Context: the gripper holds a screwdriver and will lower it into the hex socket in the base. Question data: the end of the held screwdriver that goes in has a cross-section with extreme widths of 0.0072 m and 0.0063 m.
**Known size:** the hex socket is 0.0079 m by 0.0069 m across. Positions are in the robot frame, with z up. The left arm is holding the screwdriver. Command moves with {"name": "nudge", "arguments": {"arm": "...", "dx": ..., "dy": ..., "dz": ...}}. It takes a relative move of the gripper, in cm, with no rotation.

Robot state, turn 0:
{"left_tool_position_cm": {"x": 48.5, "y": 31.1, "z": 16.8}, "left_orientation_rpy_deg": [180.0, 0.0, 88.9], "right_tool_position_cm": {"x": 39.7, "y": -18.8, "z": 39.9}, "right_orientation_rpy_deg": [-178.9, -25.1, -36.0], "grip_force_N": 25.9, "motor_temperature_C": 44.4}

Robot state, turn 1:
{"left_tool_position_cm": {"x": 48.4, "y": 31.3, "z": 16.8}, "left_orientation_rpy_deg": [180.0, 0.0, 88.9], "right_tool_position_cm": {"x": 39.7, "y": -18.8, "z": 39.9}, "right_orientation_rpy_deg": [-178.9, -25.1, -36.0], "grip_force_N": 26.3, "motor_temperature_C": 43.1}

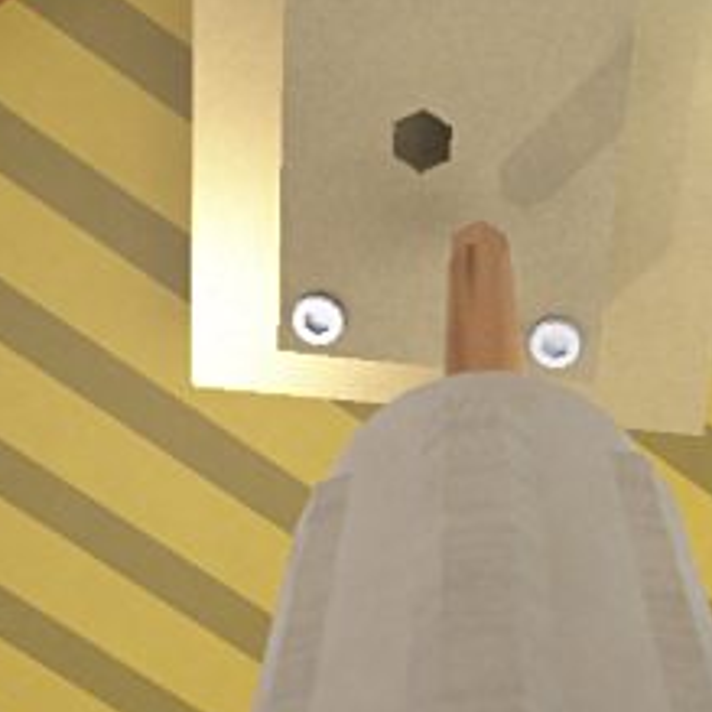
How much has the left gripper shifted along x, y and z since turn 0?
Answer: {"x": -0.1, "y": 0.2, "z": 0.0}
